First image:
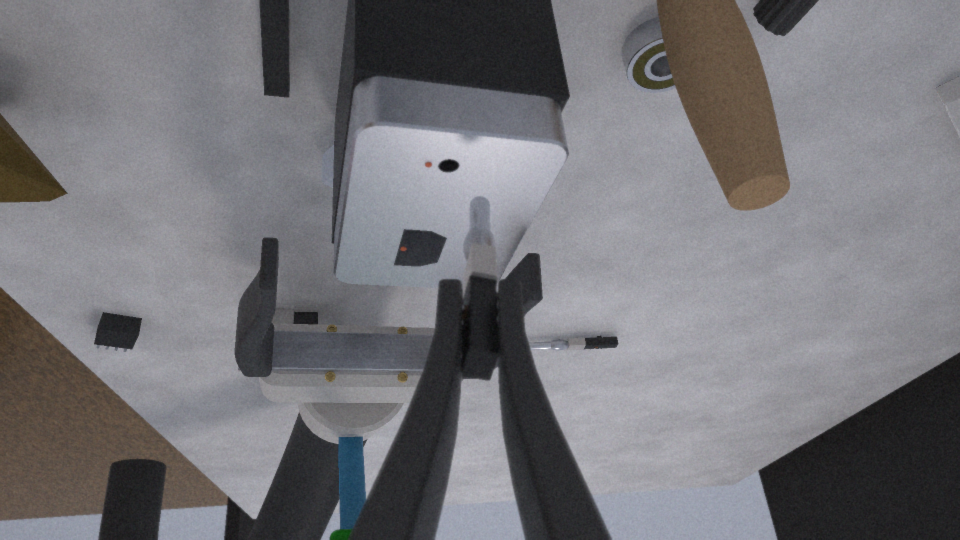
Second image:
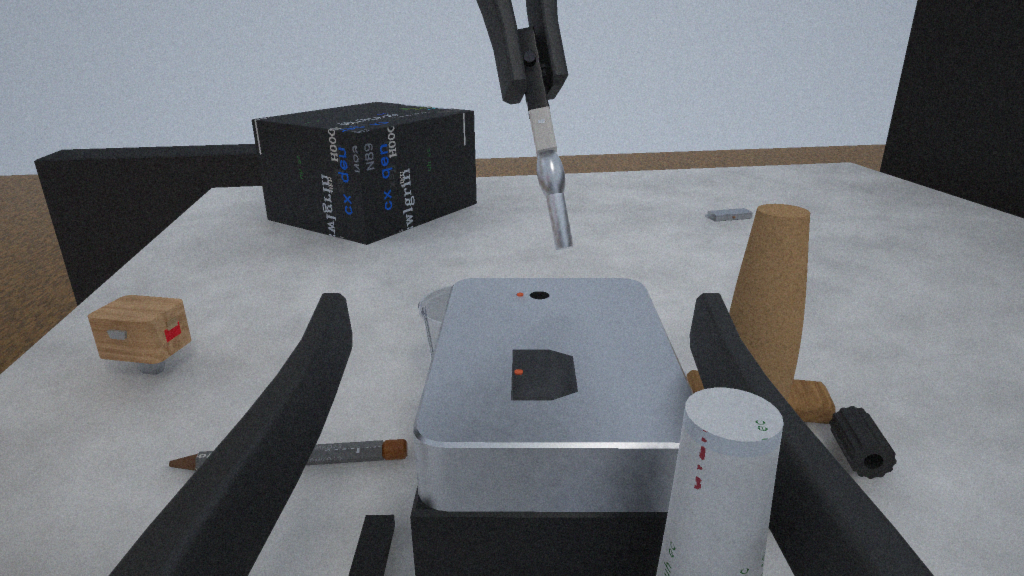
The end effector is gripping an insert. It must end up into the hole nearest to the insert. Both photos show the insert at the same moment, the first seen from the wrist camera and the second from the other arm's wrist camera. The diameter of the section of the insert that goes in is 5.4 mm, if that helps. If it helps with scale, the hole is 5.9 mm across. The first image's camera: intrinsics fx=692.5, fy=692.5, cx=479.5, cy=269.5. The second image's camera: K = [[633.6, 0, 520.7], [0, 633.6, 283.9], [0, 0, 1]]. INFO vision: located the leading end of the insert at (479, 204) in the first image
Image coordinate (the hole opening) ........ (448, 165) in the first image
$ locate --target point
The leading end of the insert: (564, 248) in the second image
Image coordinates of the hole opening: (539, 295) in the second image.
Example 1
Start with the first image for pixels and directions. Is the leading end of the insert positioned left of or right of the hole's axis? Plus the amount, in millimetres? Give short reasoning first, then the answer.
Leading end at (479, 204), hole at (448, 165)
Gap along the axis ≈ 14.0 mm
Pushed straight in, it lands at (475, 163)
Its miss has a component of 27.0 px right
Scale that way ≈ 3.58 px/mm
Offset = 27.0 / 3.58 = 7.5 mm
Final answer: 7.5 mm right
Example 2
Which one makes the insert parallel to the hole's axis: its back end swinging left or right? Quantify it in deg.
3° right
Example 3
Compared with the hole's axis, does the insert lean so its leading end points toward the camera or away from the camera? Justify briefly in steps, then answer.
If it were straight, the insert would be seen about 55° from end-on
It's seen about 28° from end-on
Its back end leans 55 - 28 = 27° toward the camera, so its leading end points away from the camera
Final answer: Away
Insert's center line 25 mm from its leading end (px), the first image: (479, 254)
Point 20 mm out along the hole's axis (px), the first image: (453, 225)
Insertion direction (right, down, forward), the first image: [-0.08, -0.87, 0.49]
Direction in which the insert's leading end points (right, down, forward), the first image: [0.00, -0.55, 0.83]
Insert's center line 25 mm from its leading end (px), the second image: (548, 164)
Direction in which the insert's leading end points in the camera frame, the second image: [0.18, 0.98, -0.04]
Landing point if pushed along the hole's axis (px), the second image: (563, 292)
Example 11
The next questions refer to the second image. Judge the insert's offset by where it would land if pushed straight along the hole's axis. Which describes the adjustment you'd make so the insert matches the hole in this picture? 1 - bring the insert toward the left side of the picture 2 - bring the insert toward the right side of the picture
1
